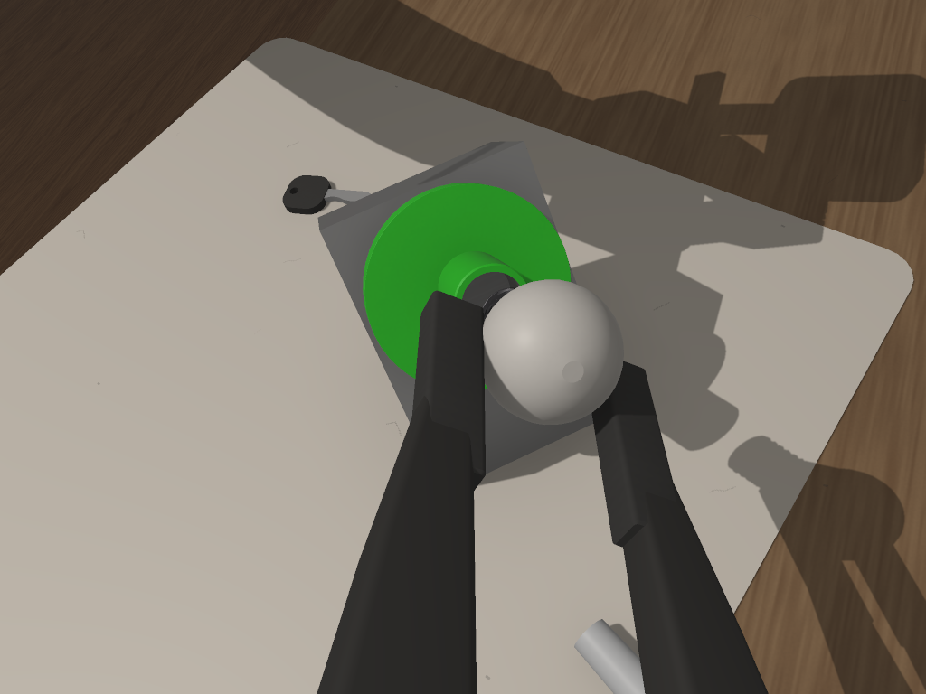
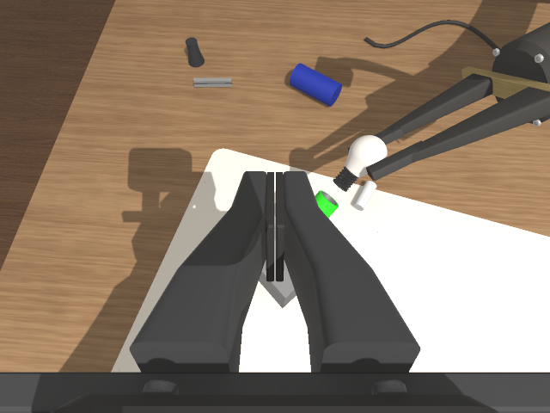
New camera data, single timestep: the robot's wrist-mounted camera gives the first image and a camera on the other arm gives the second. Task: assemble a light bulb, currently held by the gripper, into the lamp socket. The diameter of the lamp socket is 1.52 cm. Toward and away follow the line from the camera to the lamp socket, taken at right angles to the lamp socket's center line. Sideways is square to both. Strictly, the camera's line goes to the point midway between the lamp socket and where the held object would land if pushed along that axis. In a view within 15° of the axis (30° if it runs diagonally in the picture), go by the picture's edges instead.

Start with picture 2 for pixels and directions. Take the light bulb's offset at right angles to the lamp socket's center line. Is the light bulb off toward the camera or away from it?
away
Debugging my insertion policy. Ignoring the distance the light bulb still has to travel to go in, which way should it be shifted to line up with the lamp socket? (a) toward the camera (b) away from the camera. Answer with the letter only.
a
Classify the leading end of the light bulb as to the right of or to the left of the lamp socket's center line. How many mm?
0.3 mm left
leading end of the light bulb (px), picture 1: (509, 317)
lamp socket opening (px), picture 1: (493, 304)
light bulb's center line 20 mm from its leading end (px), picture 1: (534, 339)
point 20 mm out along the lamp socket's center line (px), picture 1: (514, 322)
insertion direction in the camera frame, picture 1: [-0.19, -0.25, 0.95]
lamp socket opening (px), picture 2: (329, 198)
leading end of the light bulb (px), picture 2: (339, 185)
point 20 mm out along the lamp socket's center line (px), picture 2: (347, 178)
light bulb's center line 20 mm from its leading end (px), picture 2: (357, 165)
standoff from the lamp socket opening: 11.9 mm
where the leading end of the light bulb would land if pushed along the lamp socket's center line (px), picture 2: (329, 197)
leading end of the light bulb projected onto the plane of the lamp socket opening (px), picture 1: (497, 306)
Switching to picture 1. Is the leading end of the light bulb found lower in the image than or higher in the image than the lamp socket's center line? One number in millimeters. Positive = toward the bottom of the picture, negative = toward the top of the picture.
0.7
